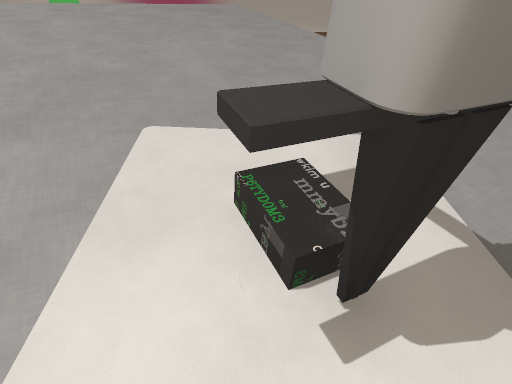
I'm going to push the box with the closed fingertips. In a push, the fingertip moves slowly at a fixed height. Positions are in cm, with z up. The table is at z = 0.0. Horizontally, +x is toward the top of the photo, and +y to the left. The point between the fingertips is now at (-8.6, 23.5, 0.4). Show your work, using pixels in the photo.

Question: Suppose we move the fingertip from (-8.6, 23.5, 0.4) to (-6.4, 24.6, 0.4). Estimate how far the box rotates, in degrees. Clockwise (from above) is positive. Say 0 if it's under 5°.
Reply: Center of mass: (297, 214)
Path: (351, 294) to (322, 257)
The line of the push goes through the center of mass.
That leaves almost no lever to turn it.
Answer: 0
